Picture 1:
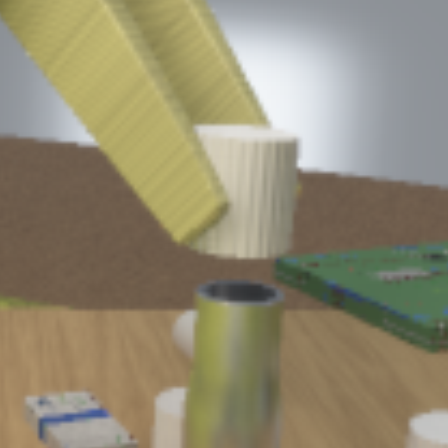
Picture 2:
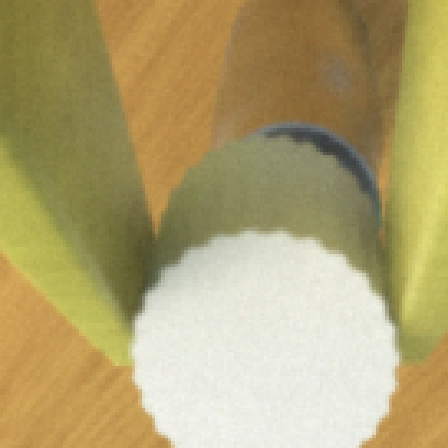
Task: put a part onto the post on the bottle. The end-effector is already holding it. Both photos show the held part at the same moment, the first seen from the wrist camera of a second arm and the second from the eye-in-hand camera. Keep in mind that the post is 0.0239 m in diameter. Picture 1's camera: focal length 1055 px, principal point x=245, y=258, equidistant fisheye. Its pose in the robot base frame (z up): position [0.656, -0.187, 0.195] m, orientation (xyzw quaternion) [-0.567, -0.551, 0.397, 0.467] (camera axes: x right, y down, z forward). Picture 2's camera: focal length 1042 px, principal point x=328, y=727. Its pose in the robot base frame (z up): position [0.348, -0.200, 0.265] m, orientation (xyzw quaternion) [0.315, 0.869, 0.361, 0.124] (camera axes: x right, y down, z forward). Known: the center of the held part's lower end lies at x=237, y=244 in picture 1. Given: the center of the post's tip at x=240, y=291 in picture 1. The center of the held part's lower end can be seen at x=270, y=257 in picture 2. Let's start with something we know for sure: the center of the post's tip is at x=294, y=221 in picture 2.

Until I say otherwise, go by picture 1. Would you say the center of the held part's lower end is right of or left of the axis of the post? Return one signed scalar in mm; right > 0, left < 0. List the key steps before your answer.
Leading end at x=237, y=244, post at x=240, y=291
Gap along the axis ≈ 13.6 mm
Pushed straight on, it lands at x=233, y=293
Its miss has a component of 6.8 px left
Scale that way ≈ 3.71 px/mm
Offset = 6.8 / 3.71 = 1.8 mm
=> -1.8
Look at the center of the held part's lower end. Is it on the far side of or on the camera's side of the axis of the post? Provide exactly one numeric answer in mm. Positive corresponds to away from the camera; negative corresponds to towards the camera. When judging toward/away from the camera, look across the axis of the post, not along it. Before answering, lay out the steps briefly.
Picture 1: leading end at x=237, y=244, post at x=240, y=291
Picture 2: leading end at x=270, y=257, post at x=294, y=221
Let g be the gap along the axis, d the offset away from picture 1's camera, and s the offset to the right in picture 1
s ≈ -1.8 mm
In picture 1 it looks 12.4 mm out along the axis: 0.96 g + 0.28 d = 12.4
In picture 2 it looks -2.9 mm across the axis (right is positive): 0.79 d + 0.61 s = -2.9
Solving: g = 13.6 mm, d = -2.3 mm
=> -2.3
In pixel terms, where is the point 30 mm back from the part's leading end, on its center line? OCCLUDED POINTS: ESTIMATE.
x=245, y=132
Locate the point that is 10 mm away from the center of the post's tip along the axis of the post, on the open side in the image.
x=243, y=255
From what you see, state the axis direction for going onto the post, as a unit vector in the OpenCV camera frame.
[-0.07, 0.97, 0.25]
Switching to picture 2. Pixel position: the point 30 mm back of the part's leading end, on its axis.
x=265, y=368
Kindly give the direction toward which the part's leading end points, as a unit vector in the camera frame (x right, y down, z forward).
[-0.02, -0.71, 0.70]
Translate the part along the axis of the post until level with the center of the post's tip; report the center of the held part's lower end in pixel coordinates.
x=273, y=219
